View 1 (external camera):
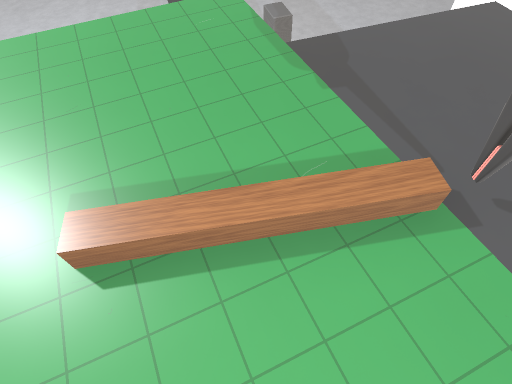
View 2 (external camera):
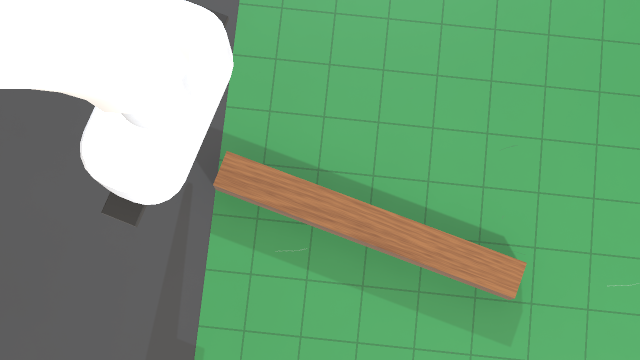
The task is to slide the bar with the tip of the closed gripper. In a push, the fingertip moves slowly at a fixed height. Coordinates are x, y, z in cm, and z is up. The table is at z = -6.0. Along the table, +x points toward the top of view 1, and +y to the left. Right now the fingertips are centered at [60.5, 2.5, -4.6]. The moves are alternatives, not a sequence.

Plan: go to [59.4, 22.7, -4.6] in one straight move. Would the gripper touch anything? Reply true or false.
true

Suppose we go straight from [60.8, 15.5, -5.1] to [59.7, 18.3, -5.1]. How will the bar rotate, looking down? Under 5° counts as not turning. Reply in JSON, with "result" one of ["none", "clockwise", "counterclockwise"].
{"result": "none"}

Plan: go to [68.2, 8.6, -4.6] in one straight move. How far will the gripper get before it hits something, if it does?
All the way

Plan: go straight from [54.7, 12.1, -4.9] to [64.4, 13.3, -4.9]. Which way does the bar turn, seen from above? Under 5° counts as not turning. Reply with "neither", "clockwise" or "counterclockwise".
counterclockwise

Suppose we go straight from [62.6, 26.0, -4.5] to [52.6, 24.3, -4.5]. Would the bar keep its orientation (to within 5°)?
No.

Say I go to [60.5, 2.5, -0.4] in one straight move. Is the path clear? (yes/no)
yes
